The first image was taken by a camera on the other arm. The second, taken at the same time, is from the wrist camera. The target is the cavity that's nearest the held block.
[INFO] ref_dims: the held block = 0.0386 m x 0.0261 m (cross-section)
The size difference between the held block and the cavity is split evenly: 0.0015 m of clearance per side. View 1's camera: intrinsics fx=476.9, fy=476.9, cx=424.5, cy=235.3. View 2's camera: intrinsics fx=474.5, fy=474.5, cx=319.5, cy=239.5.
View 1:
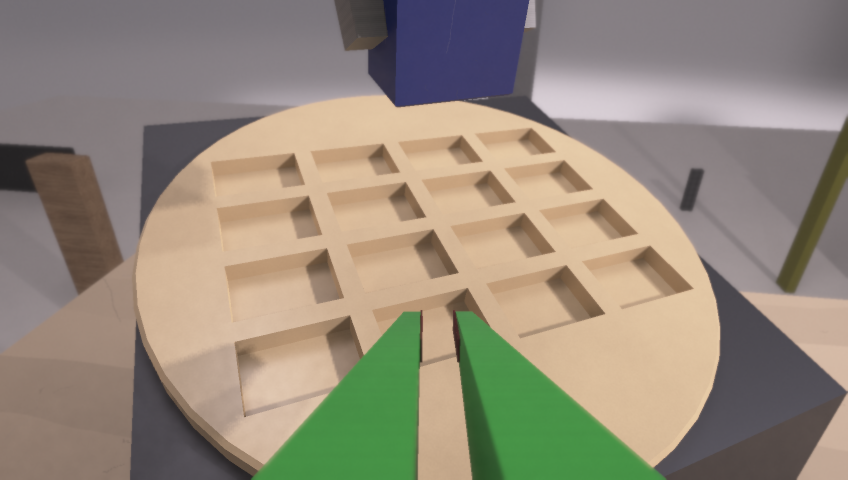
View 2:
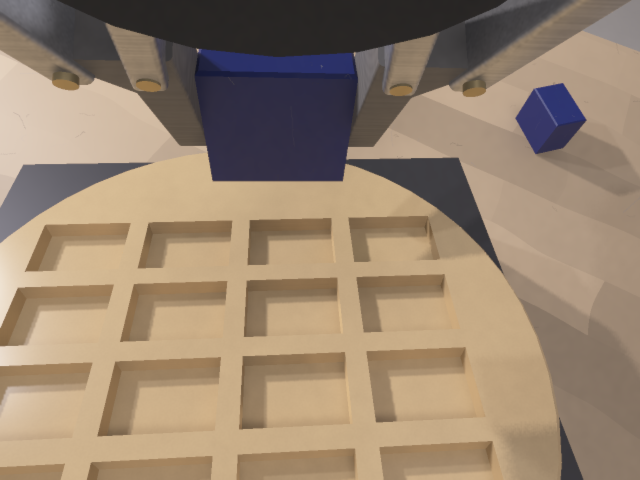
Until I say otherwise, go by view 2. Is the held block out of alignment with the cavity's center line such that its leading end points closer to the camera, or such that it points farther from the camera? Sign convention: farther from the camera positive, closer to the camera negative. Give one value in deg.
5
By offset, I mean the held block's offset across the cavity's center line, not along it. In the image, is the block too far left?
Yes
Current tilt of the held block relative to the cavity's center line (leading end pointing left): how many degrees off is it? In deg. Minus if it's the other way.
2
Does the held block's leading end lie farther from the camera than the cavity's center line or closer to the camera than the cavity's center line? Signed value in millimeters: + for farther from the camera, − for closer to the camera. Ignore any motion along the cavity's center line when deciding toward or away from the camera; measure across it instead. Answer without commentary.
4.2
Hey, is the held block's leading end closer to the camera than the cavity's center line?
no
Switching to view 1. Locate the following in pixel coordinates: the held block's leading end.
(438, 86)
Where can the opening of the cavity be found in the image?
(402, 258)
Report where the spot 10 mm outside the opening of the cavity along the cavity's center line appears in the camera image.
(404, 241)
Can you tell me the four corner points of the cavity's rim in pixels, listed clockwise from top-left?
(346, 244), (433, 229), (459, 273), (365, 293)
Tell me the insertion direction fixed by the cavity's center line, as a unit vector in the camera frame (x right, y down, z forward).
[-0.12, 0.73, 0.67]
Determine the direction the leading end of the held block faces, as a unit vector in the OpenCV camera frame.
[-0.06, 0.78, 0.62]
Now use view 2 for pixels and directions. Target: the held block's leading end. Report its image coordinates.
(278, 152)
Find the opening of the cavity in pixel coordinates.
(293, 305)
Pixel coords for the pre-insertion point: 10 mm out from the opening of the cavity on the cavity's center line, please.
(292, 292)
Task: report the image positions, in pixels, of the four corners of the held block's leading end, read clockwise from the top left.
(221, 126), (333, 127), (339, 181), (216, 181)
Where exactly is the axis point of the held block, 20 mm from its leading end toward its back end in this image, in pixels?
(277, 100)
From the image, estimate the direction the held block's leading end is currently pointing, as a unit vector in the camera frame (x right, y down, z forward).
[-0.06, 0.59, 0.81]
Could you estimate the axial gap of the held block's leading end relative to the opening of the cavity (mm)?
81.3
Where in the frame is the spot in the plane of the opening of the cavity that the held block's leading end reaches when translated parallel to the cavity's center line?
(285, 298)
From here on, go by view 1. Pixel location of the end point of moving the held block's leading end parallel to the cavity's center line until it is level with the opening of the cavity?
(412, 263)
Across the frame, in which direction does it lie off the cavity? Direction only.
right
